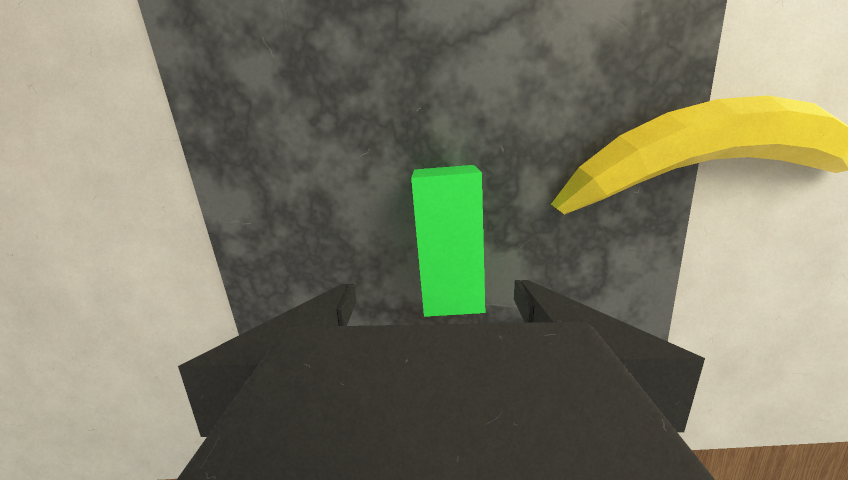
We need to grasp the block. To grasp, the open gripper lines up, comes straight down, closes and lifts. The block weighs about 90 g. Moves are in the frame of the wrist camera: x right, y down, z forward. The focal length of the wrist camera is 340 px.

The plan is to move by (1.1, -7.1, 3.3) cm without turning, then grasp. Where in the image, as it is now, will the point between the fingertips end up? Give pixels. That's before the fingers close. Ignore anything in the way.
(452, 151)

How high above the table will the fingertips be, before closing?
1.9 cm

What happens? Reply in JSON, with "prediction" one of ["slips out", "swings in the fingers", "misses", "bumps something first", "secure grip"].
{"prediction": "misses"}
